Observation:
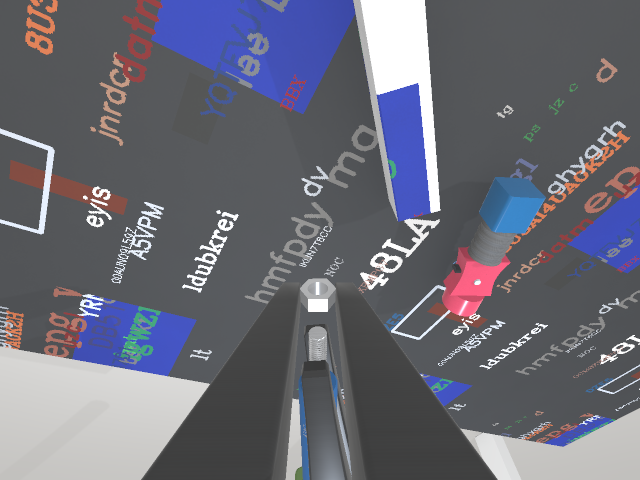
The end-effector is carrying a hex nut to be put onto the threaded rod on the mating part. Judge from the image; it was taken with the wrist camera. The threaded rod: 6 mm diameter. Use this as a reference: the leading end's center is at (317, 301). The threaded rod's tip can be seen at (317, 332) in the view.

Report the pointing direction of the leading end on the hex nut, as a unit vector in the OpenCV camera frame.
[0.00, 0.85, 0.53]

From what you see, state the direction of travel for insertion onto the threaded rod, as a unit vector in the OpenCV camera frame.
[0.00, 0.85, 0.53]

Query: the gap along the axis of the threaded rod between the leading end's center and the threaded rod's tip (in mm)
10.6 mm

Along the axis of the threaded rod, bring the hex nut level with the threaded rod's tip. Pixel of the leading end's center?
(318, 326)

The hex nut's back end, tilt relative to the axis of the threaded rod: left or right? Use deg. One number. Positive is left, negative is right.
0

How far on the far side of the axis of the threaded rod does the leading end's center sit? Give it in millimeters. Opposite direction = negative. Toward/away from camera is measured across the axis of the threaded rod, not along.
2.6

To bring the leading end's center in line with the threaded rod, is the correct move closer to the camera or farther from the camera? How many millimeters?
Closer, 2.6 mm
